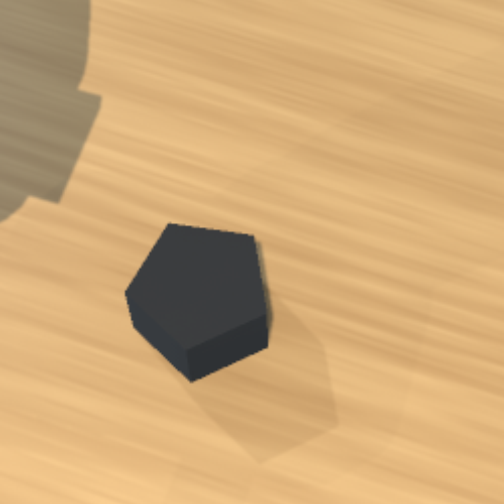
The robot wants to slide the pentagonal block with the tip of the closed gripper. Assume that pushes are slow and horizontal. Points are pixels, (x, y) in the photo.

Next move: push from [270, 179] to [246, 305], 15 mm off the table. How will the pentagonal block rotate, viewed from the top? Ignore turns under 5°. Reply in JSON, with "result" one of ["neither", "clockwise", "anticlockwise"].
{"result": "clockwise"}
